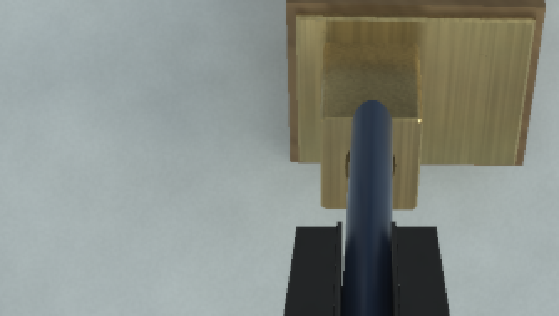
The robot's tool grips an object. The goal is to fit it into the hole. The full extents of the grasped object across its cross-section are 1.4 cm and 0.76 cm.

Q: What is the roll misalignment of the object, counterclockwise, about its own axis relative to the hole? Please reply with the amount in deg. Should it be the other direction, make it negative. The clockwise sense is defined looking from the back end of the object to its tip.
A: 1
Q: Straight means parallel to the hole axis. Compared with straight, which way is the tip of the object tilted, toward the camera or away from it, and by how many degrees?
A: Away from the camera, 4°
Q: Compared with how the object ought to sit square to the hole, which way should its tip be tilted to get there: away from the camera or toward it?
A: Toward it
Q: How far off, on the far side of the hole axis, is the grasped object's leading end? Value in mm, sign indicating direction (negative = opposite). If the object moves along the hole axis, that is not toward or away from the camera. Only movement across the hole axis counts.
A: -13.3
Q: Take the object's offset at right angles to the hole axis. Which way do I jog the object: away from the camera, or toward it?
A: away
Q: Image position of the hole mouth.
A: (370, 166)
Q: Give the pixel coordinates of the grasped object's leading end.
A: (372, 129)
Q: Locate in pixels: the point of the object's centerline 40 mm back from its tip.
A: (366, 308)
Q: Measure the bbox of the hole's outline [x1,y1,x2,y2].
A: [345, 137, 395, 194]
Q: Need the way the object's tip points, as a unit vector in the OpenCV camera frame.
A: [0.03, -0.52, 0.85]
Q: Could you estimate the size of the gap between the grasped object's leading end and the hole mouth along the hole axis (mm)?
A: 3.3 mm
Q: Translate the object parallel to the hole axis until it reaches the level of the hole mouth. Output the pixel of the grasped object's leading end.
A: (372, 116)
